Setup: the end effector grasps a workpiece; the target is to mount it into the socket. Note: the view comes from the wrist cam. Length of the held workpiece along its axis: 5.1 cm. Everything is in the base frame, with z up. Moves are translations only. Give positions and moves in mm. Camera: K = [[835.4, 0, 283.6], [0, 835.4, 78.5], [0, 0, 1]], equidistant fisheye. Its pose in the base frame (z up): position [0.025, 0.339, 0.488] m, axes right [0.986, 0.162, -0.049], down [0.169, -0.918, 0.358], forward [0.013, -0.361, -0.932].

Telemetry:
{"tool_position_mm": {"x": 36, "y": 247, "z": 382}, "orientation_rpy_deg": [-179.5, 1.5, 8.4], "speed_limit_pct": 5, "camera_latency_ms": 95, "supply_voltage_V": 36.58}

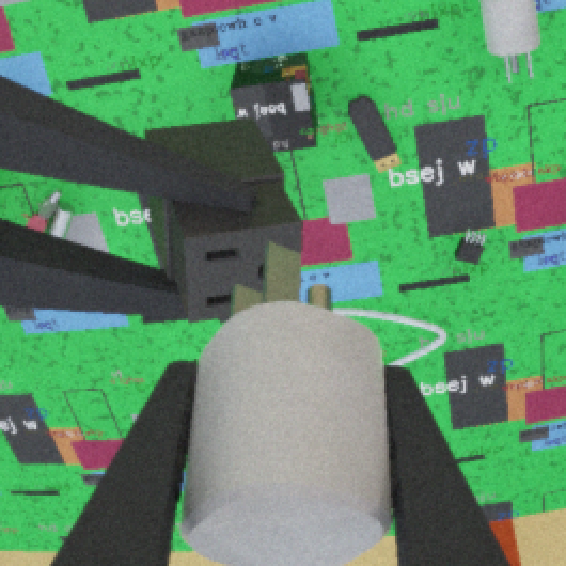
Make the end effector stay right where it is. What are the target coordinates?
{"x": 36, "y": 247, "z": 382}
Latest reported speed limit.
5%
